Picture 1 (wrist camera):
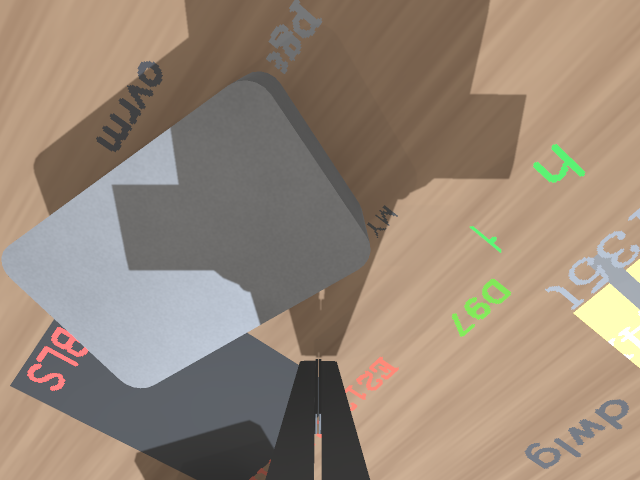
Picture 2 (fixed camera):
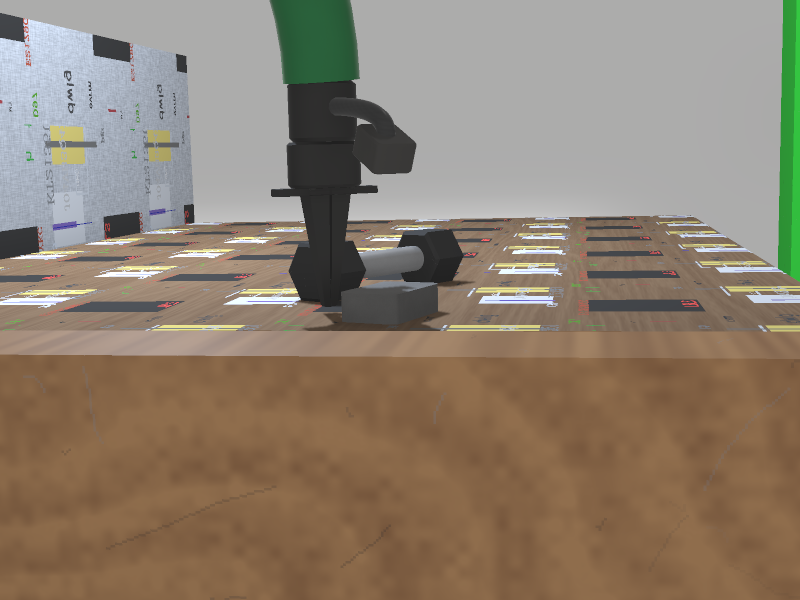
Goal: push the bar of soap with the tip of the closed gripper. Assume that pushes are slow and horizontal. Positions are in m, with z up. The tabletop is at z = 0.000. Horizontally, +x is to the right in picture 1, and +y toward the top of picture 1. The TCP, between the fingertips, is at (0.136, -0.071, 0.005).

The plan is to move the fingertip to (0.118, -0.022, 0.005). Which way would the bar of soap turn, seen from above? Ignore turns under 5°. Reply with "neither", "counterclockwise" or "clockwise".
counterclockwise

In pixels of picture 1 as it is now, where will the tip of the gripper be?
(246, 220)

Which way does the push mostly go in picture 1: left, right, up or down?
up

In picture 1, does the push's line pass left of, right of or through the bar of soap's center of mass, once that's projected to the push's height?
Right of it
